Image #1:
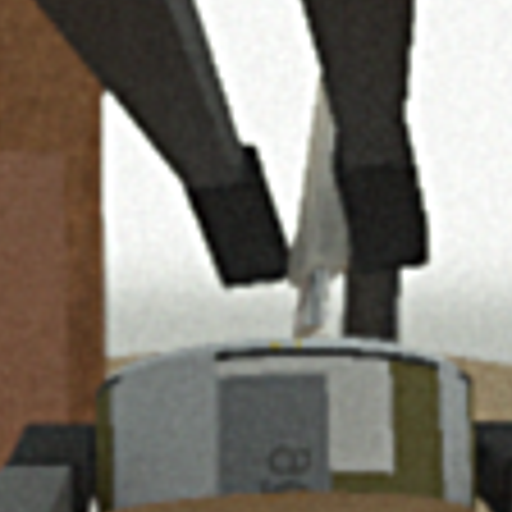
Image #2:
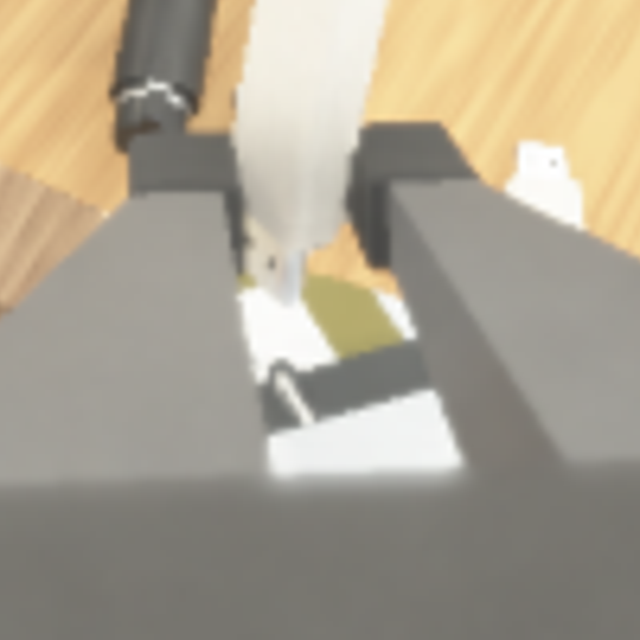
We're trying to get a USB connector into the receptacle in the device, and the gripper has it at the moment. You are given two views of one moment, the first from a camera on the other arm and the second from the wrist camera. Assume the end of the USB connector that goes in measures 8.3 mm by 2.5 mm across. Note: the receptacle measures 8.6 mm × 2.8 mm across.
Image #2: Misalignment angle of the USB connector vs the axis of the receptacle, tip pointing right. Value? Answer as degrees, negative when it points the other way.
-9
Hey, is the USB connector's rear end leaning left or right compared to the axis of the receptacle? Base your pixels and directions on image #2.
right
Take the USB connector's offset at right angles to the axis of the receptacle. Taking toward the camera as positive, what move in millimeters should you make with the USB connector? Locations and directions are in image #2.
5.1 mm
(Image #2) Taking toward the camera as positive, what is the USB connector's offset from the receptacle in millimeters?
-5.1 mm
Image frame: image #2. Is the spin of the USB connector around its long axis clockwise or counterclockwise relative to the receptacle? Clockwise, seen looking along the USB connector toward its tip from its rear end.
counterclockwise
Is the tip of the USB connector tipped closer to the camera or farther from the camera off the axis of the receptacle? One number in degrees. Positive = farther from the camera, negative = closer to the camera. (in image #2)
-4
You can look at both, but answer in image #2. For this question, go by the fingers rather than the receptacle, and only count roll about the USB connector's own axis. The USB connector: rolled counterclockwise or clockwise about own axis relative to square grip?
counterclockwise
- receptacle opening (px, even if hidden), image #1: (316, 388)
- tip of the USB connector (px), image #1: (307, 332)
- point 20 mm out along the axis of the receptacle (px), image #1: (312, 226)
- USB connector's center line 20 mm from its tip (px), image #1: (329, 179)
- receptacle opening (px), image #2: (295, 391)
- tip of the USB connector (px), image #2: (266, 279)
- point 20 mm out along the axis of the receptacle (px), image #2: (297, 212)
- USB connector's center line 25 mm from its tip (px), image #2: (313, 30)
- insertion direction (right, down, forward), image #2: [0.04, 0.79, 0.61]
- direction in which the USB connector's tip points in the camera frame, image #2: [-0.11, 0.82, 0.56]
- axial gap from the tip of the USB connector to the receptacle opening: 8.4 mm
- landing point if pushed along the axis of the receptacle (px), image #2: (266, 351)
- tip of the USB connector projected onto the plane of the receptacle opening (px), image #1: (309, 399)
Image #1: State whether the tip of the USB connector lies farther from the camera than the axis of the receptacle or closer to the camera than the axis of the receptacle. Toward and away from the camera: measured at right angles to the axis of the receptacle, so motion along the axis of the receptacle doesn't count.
farther
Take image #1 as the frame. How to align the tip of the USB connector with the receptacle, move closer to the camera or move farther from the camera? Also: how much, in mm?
closer, 5.6 mm
